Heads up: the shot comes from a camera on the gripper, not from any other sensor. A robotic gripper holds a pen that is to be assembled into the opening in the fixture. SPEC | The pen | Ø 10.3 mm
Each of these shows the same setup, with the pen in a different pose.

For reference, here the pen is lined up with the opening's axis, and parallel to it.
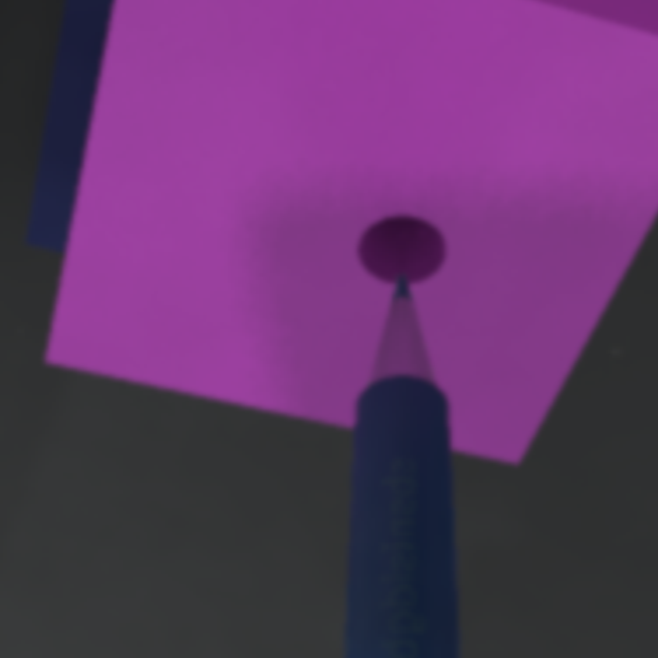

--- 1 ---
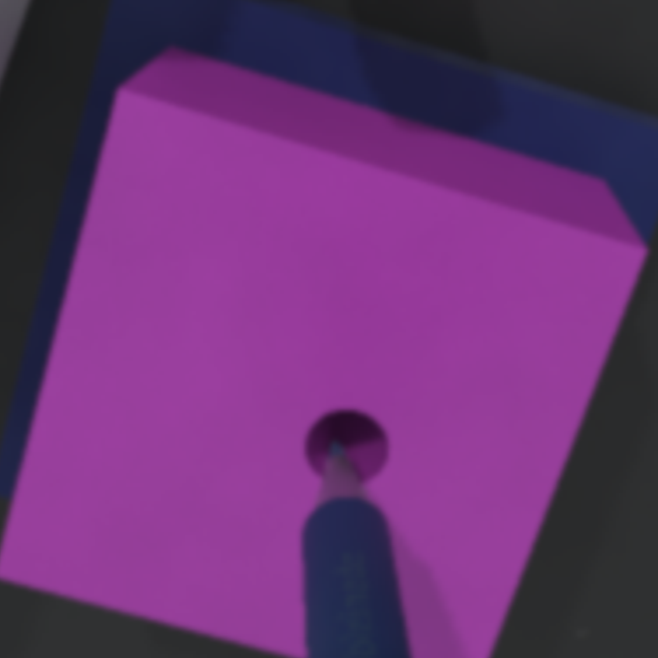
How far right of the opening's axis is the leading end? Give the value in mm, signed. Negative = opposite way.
-1.5
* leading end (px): [336, 445]
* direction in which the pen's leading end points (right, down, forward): [-0.10, -0.27, 0.96]

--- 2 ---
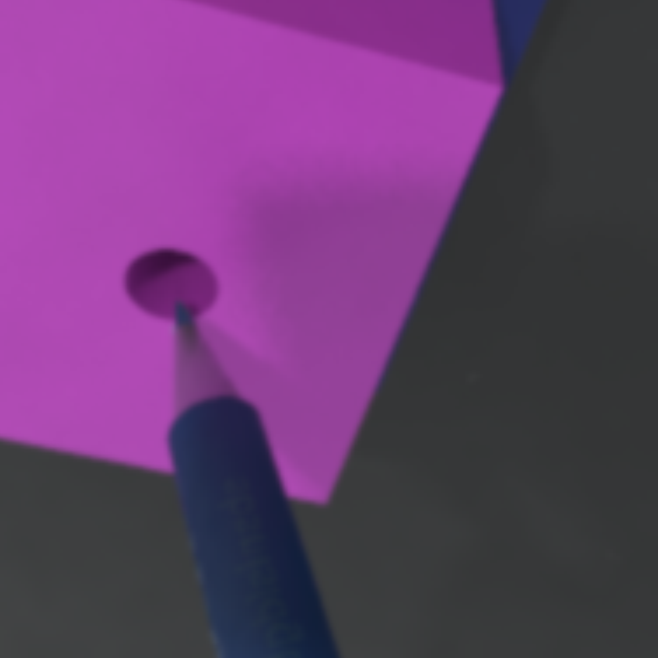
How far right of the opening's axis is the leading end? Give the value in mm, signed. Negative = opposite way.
1.4
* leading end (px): [178, 304]
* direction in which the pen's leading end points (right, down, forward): [-0.32, -0.55, 0.77]

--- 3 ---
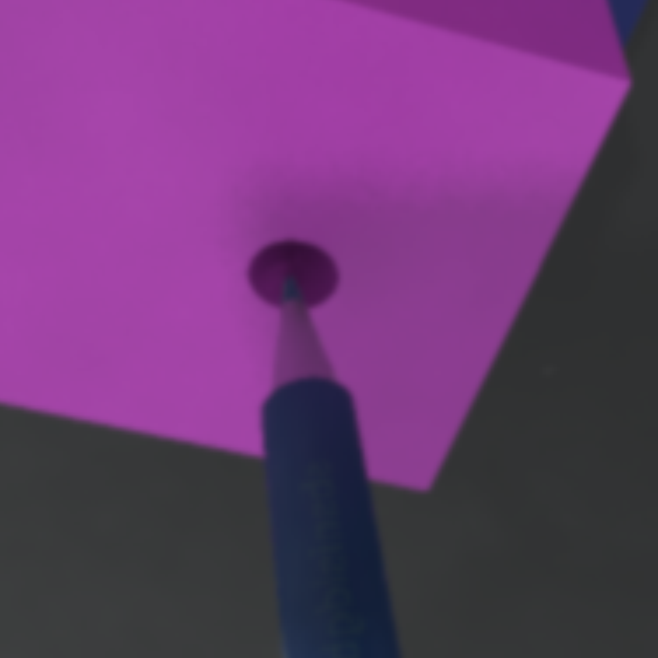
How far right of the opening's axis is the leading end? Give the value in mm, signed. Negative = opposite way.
-0.4
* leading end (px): [289, 279]
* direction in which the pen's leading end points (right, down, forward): [-0.17, -0.59, 0.79]

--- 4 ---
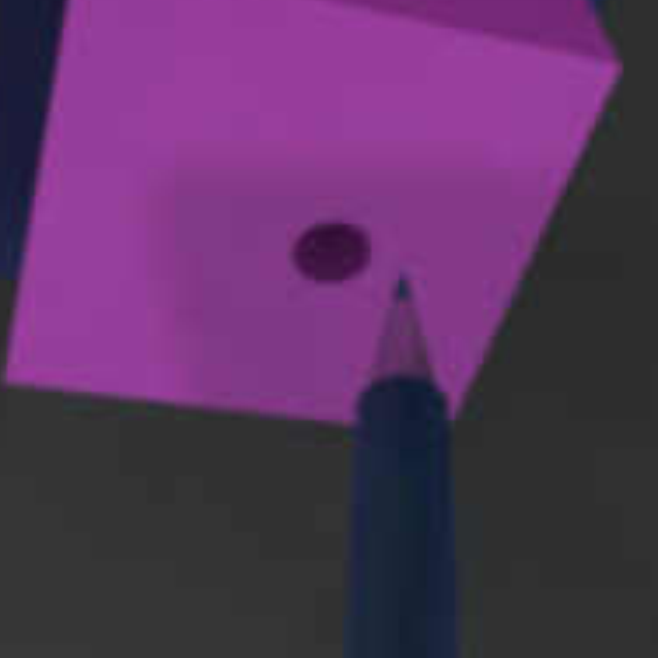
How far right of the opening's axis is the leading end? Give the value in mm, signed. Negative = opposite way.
8.7
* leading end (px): [402, 277]
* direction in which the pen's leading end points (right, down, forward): [0.00, -0.59, 0.81]
